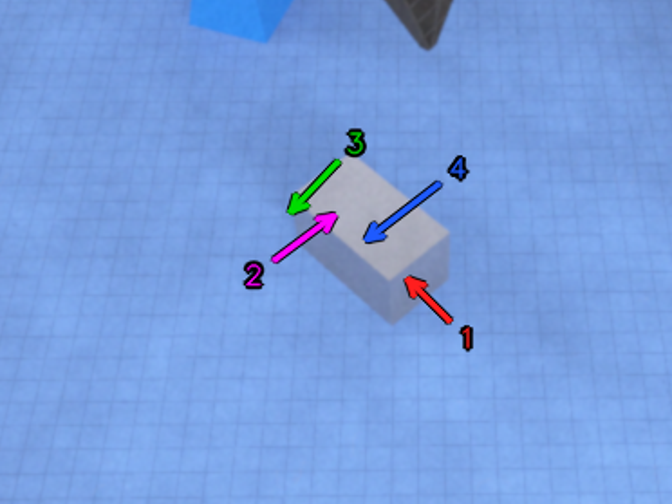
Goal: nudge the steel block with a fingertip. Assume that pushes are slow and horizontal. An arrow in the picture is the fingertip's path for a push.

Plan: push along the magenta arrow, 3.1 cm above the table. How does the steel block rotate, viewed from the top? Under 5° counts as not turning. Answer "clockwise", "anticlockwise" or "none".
clockwise
